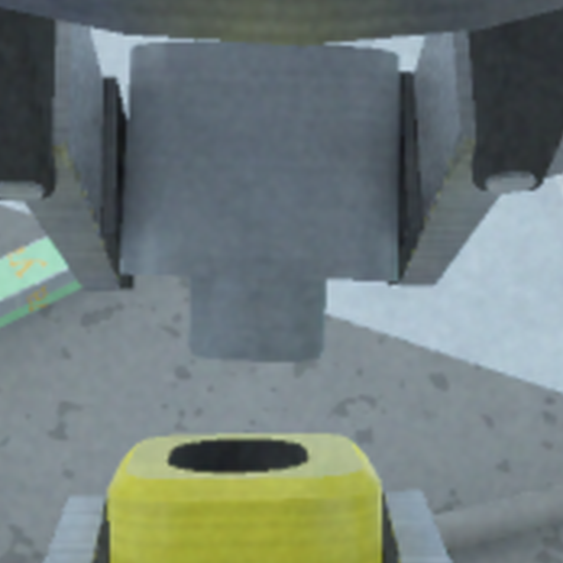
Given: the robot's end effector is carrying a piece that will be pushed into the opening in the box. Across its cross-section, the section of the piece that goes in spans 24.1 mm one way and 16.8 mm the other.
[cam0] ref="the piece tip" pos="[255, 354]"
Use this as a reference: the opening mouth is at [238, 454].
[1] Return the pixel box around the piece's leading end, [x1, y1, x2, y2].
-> [191, 347, 321, 361]
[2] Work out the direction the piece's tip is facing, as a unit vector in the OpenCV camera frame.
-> [-0.03, 1.00, -0.01]
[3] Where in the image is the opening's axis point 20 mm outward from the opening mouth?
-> [235, 293]
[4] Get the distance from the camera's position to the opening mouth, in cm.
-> 15.5 cm
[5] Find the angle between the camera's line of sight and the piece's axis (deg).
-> 85.5 deg
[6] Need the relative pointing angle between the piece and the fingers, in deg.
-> 73.1 deg
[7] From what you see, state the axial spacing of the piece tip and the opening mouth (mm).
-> 12.2 mm
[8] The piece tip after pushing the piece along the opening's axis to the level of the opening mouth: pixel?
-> [257, 450]
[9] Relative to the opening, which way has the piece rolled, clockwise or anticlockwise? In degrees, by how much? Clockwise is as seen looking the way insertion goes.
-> clockwise, 0.1 deg
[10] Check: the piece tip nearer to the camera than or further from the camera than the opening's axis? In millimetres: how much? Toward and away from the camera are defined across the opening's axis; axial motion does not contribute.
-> Unclear from this view: probably between 1.0 mm further and 11.0 mm further. A closer look or another angle would help.
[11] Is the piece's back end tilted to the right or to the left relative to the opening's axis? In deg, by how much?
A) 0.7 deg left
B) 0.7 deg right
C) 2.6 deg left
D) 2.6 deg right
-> D
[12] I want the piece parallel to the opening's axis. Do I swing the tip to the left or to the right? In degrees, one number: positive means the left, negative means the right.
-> -2.6
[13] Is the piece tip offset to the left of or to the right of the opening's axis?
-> right
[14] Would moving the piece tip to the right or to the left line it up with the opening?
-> left
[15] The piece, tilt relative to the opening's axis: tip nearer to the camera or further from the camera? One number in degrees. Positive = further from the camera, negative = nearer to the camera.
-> -1.0
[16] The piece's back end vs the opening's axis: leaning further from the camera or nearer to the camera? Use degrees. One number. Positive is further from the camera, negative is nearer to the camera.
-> +1.0
